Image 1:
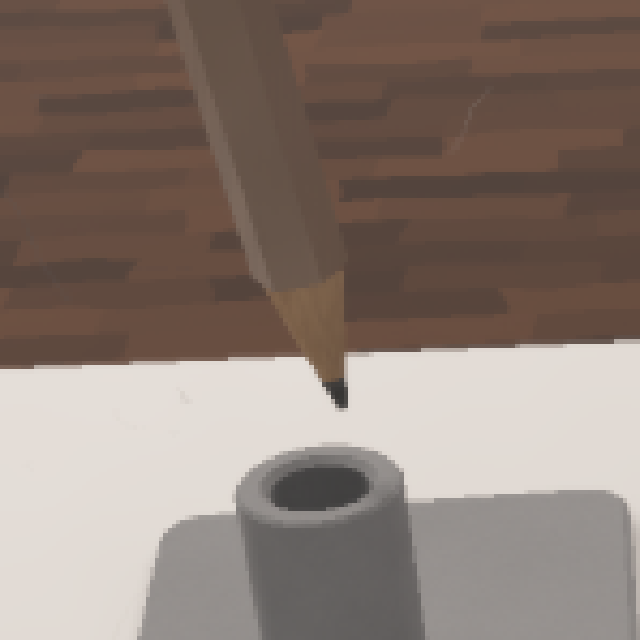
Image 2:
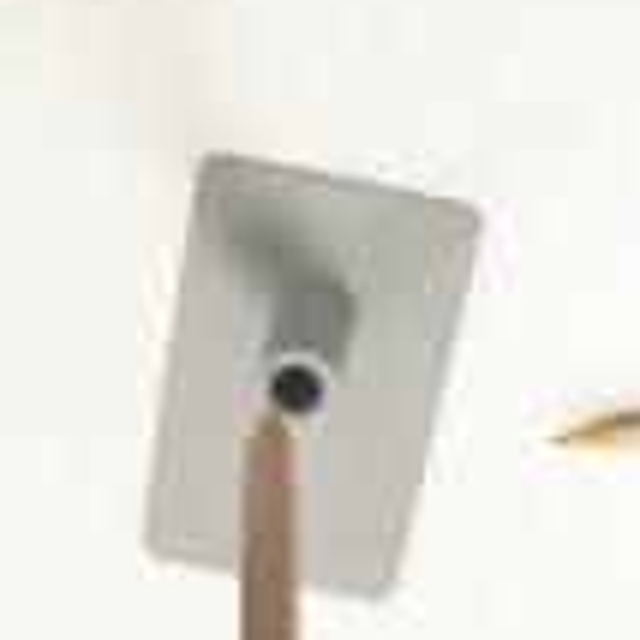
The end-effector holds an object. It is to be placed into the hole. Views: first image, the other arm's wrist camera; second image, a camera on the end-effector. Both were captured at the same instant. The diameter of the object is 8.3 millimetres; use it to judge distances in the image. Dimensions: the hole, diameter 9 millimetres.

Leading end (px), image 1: [342, 408]
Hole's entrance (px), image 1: [318, 482]
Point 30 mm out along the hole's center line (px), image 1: [266, 158]
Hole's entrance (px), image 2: [294, 390]
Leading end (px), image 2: [271, 407]
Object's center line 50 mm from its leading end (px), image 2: [270, 564]
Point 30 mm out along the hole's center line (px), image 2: [270, 473]
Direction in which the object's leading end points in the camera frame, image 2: [-0.12, -0.57, 0.81]
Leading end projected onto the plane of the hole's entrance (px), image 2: [276, 390]
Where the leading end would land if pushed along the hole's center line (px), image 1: [353, 476]

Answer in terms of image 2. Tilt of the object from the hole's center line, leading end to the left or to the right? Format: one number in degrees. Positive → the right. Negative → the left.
-7

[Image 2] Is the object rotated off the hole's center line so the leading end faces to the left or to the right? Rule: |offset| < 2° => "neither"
Left

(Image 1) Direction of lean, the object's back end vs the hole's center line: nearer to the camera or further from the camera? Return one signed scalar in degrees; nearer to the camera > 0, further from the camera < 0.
0
